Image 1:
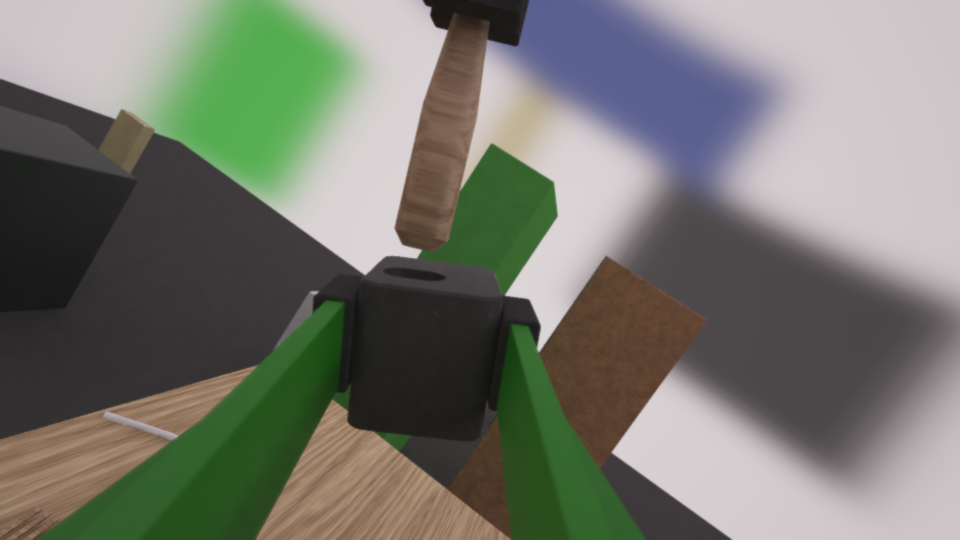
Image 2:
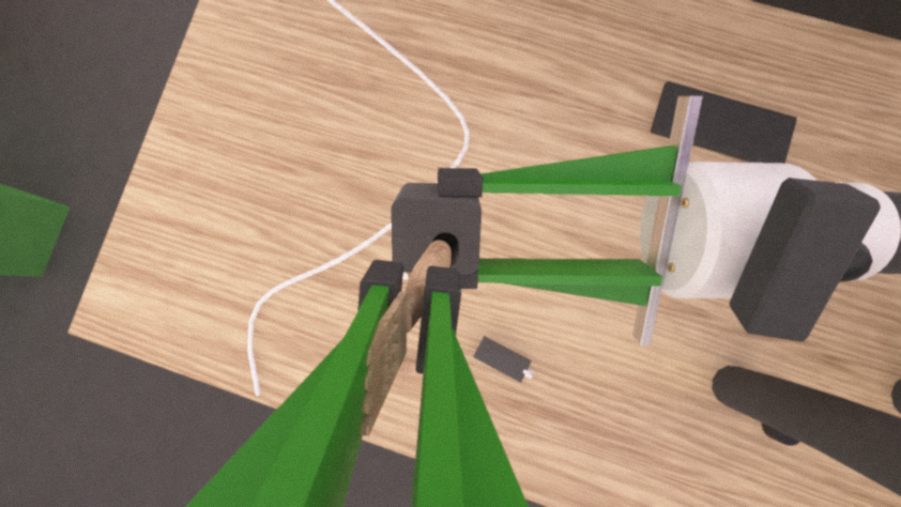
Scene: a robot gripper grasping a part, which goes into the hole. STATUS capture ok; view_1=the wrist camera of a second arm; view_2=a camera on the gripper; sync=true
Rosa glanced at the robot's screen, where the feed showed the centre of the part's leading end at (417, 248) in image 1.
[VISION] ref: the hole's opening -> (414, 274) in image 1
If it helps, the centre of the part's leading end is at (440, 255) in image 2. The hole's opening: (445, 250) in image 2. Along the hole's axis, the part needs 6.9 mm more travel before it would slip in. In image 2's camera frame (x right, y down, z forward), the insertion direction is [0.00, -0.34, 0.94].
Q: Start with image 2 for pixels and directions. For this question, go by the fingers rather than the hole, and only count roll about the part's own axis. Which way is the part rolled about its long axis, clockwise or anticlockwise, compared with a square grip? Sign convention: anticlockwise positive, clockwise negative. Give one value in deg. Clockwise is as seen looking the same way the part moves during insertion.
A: 5
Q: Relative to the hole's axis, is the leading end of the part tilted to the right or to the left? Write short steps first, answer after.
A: Leading end at (440, 255)
50 mm back along its center line: (421, 290)
If it were straight, that would be at (436, 304)
The difference has a component of 16.0 px to the left
At about 2.85 px/mm, that's 16.0 / 2.85 = 5.6 mm
Its tail end leans asin(5.6 / 50) = 6° that way, so its leading end points to the right
=> Right
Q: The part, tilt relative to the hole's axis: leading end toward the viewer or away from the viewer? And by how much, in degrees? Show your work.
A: Leading end at (440, 255)
50 mm back along its center line: (421, 290)
If it were straight, that would be at (436, 304)
The difference has a component of 12.3 px toward the viewer
At about 2.58 px/mm, that's 12.3 / 2.58 = 4.8 mm
Its tail end leans asin(4.8 / 50) = 6° that way, so its leading end points away from the viewer
=> 6° away
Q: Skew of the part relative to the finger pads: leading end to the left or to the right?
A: Right
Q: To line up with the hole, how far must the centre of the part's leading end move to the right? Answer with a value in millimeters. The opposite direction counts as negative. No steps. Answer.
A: 2.3
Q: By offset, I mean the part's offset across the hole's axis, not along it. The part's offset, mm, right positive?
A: -2.3 mm
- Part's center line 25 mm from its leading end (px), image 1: (438, 161)
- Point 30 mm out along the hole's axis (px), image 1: (427, 165)
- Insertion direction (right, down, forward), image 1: [-0.14, 0.97, 0.18]
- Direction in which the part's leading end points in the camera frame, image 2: [0.11, -0.24, 0.96]
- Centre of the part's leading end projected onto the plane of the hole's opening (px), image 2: (440, 250)
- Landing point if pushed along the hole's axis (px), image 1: (415, 272)
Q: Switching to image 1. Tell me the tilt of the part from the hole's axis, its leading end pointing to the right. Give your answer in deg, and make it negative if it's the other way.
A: -6
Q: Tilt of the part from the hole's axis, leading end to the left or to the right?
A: Left
